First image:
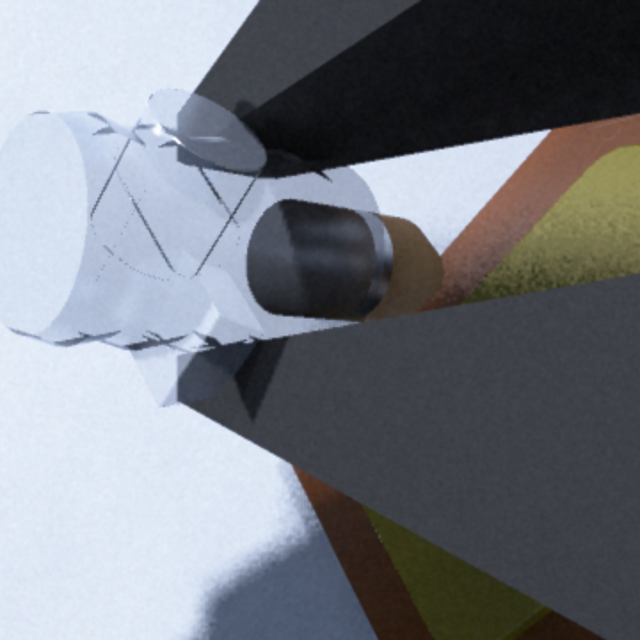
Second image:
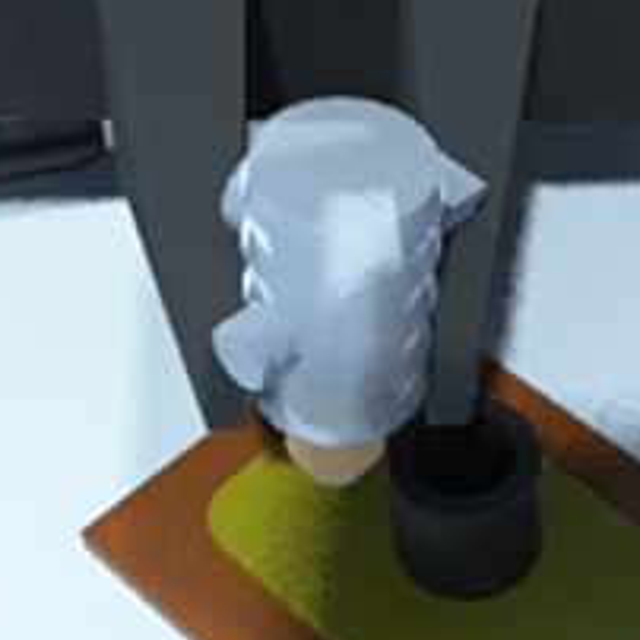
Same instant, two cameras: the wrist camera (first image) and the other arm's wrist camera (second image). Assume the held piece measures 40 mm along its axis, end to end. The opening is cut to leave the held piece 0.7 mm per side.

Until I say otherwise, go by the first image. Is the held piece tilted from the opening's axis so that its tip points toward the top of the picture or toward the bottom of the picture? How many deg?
6.5° up

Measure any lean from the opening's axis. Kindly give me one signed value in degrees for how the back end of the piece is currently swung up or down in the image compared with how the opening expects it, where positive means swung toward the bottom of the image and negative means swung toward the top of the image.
+6.5°

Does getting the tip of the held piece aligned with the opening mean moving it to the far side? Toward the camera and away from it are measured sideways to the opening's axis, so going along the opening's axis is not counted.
no

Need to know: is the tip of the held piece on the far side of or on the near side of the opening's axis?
far side

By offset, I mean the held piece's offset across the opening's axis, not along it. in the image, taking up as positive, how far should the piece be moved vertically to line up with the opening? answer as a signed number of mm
-11.9 mm

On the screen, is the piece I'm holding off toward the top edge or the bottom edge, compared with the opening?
top
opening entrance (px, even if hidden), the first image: (447, 417)
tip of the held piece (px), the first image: (421, 275)
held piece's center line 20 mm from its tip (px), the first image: (254, 253)
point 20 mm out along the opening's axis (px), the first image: (285, 387)
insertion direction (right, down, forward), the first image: [0.80, 0.12, 0.59]
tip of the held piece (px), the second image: (334, 463)
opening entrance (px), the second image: (463, 454)
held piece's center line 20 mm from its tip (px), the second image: (339, 329)
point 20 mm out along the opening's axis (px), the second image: (456, 323)
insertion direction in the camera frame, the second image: [-0.02, 0.67, 0.74]
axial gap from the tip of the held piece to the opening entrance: 3.0 mm
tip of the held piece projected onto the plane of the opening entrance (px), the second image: (337, 481)
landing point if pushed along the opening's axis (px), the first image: (442, 281)
